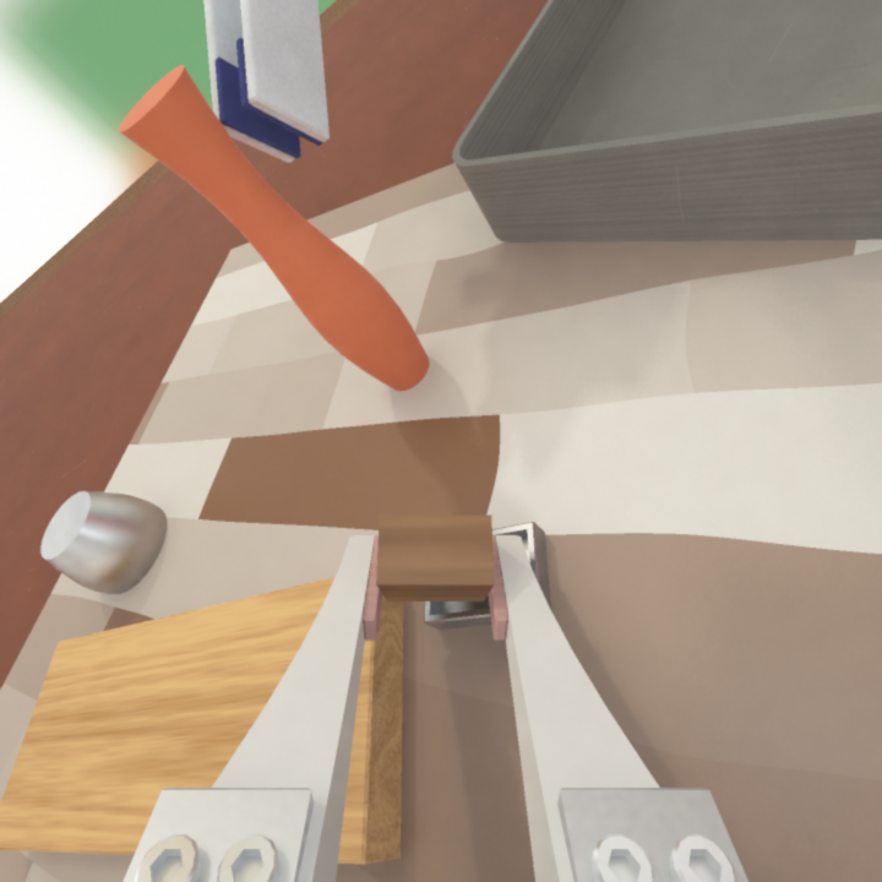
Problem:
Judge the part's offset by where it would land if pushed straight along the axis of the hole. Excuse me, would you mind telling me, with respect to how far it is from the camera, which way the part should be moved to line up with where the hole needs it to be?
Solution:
Nearer the camera
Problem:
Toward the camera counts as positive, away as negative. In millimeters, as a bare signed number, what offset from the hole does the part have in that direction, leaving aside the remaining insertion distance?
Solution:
-5.7
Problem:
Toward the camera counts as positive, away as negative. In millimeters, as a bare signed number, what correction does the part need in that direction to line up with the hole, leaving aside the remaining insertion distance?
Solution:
5.7
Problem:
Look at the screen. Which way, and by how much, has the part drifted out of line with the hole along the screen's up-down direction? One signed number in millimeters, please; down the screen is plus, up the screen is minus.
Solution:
+4.8 mm
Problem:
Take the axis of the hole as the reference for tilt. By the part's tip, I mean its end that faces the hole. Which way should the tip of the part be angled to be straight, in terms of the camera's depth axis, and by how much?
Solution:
Toward the camera, 30°
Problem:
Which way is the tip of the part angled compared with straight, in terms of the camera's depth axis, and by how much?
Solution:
Away from the camera, 30°
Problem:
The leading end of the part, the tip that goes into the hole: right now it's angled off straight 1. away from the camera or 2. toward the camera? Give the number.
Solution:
1
